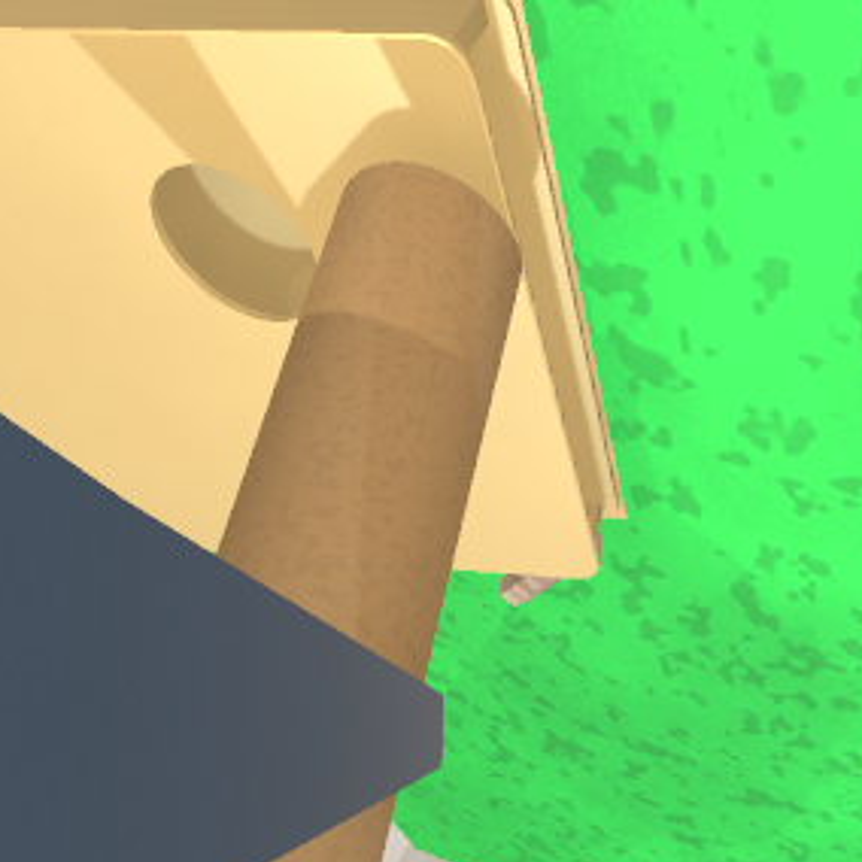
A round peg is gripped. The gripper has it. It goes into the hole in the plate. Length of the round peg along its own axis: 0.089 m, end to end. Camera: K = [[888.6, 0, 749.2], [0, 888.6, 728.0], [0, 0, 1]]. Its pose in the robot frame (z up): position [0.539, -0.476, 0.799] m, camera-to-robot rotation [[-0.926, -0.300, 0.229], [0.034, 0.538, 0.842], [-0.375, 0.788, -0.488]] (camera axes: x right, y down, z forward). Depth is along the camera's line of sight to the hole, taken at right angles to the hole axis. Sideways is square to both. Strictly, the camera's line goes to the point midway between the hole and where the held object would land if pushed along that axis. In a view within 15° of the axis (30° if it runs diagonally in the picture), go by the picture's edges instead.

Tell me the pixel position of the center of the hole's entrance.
[237, 248]
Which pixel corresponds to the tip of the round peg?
[433, 244]
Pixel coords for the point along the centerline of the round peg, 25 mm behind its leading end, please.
[390, 394]
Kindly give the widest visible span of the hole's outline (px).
201
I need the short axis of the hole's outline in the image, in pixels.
112
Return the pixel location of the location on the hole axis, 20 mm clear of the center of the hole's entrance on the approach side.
[173, 329]
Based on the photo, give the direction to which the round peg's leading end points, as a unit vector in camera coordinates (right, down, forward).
[0.09, -0.93, 0.36]
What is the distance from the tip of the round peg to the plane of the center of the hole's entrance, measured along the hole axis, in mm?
8.5
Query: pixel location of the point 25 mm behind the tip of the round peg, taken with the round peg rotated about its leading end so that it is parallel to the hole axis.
[366, 361]
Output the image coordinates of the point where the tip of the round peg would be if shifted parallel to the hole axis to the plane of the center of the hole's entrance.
[453, 210]
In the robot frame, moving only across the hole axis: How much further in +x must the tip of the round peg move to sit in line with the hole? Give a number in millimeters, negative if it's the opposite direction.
34.3
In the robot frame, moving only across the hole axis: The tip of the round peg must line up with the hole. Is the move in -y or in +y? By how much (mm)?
6.6 mm +y
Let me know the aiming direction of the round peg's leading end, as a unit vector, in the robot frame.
[0.28, -0.20, -0.94]
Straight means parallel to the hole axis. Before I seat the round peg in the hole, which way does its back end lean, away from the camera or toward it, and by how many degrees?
Away from the camera, by 6 degrees.
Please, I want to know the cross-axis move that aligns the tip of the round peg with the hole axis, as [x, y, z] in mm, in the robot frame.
[34.3, 6.6, 9.0]
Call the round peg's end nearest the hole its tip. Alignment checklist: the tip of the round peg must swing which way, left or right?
right
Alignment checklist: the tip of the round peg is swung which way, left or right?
left
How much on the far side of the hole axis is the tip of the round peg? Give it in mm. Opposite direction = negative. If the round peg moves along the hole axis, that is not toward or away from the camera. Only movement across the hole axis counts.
-31.1
